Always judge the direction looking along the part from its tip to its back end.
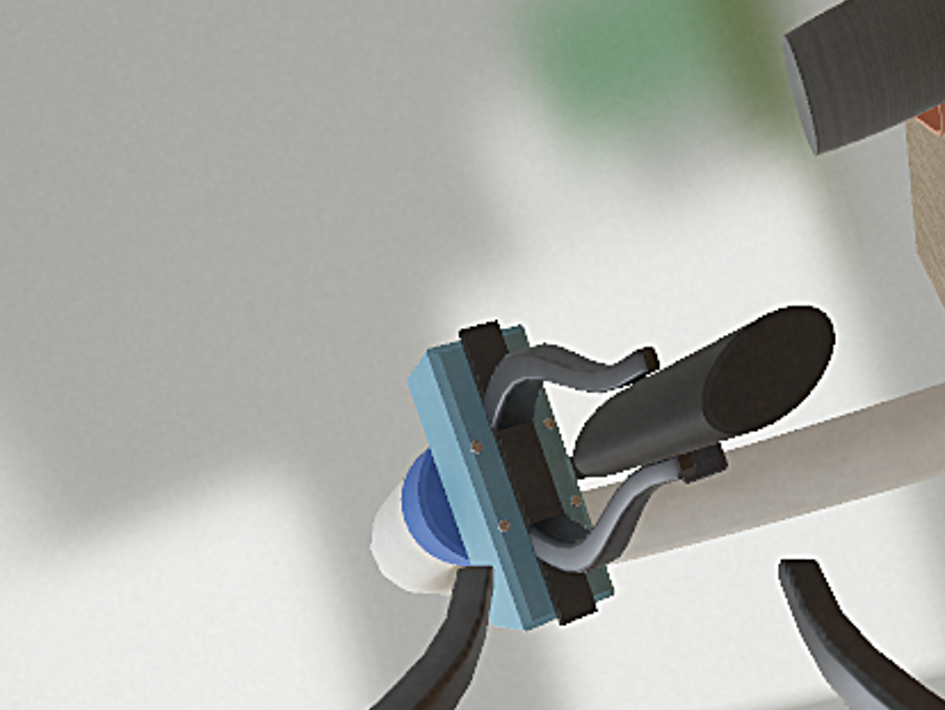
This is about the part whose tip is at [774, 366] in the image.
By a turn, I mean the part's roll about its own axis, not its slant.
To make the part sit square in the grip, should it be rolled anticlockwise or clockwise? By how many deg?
Clockwise, 18.3°
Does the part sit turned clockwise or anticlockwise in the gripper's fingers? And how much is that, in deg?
Anticlockwise, 18.3°
